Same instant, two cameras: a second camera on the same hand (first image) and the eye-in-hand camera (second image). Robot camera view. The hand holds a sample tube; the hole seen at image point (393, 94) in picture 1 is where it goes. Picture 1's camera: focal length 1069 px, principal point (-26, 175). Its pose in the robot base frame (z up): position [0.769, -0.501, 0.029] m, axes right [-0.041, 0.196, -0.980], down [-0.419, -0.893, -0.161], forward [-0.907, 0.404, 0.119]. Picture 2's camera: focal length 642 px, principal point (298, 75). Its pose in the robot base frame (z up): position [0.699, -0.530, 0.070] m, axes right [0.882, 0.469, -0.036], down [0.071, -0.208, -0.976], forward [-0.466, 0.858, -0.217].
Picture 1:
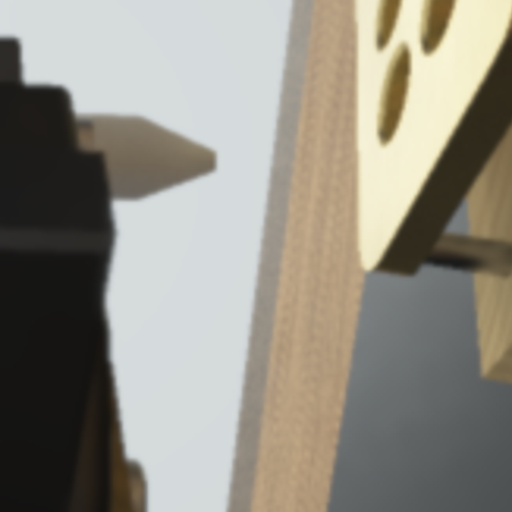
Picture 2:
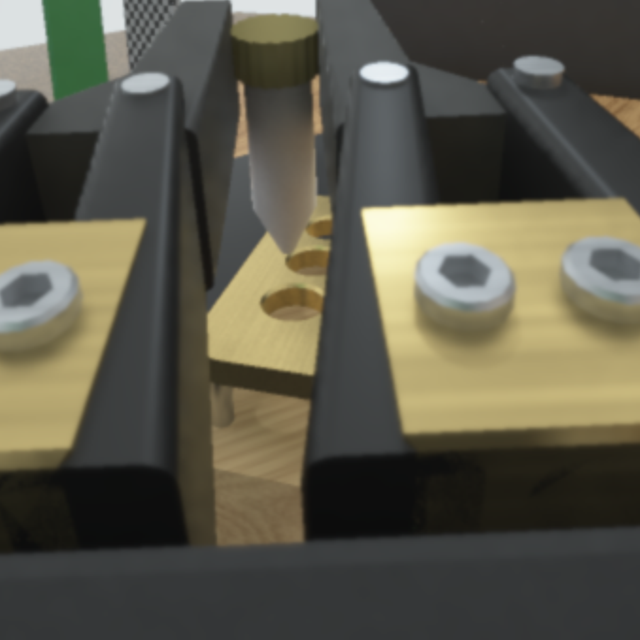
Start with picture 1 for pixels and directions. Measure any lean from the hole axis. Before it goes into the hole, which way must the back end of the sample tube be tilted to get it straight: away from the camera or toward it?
The back end must be tilted 9° away from the camera.
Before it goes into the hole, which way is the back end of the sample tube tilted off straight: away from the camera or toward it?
The back end is tilted 9° toward the camera.
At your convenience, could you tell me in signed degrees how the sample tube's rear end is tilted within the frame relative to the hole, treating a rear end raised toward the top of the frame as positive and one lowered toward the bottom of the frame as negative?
-6°
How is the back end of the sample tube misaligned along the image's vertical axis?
Tilted down
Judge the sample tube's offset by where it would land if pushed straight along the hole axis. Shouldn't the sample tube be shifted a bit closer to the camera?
No
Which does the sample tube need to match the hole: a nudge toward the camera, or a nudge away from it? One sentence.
It needs a nudge away from the camera.
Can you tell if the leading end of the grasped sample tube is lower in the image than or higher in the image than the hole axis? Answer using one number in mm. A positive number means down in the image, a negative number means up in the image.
12
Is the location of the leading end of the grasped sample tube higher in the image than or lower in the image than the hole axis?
lower
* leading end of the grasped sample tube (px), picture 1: (214, 161)
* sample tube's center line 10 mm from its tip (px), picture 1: (135, 158)
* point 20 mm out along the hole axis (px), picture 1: (249, 72)
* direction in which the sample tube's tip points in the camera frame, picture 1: [1.00, 0.04, 0.03]
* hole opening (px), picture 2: (294, 301)
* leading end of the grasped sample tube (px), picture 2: (287, 249)
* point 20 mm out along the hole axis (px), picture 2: (290, 217)
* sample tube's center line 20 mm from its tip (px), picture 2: (281, 151)
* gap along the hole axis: 24 mm
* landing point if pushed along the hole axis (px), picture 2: (292, 369)
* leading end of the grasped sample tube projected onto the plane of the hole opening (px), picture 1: (414, 193)
